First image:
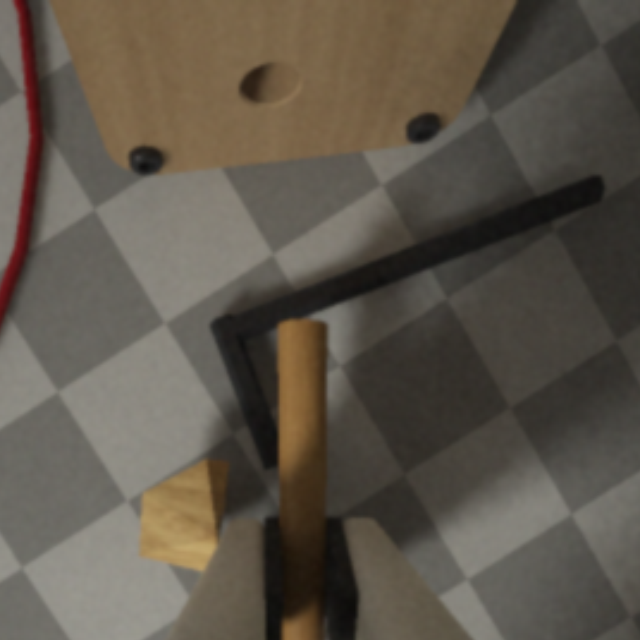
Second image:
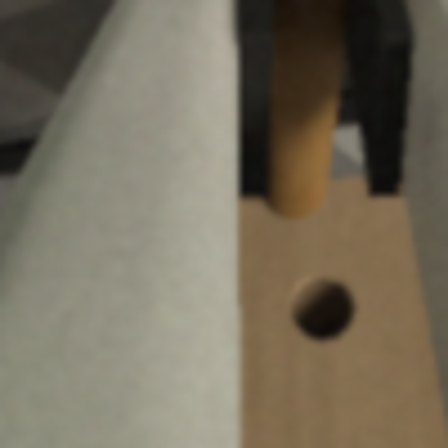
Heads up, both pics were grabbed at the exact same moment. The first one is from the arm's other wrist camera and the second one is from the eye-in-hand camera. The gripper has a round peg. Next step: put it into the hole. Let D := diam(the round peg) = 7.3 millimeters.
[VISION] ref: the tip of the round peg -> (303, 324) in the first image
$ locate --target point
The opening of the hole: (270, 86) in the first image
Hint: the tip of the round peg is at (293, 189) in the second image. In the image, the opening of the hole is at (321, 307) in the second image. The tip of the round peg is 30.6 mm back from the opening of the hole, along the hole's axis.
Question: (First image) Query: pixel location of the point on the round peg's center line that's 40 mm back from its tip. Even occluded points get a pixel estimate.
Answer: (302, 590)
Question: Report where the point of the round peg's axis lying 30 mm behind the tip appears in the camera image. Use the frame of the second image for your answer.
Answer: (304, 31)
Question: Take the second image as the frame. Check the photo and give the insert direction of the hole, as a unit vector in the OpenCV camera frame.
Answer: [0.11, 0.50, 0.86]
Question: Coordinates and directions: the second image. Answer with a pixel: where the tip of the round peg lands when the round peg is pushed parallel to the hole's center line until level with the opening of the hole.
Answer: (312, 274)
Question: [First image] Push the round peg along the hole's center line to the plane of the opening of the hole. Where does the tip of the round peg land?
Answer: (277, 107)
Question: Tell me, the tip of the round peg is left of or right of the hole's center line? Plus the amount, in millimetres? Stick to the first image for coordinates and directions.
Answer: right, 0.6 mm
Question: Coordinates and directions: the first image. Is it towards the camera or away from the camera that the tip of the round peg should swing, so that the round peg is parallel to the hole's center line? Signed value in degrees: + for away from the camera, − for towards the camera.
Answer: +5
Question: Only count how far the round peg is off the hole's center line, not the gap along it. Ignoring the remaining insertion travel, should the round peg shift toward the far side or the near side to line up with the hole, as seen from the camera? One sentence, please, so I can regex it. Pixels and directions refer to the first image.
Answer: It should shift toward the near side.
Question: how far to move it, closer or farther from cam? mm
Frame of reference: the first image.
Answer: closer, 4.6 mm
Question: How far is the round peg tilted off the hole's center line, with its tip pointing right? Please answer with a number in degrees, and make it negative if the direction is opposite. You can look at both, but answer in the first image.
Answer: +7
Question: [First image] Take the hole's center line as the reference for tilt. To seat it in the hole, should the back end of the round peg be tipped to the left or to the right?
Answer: right
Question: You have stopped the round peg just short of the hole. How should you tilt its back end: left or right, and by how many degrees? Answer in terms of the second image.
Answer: Left, 8°
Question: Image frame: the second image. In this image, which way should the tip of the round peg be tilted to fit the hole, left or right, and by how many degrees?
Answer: Right, 8 degrees
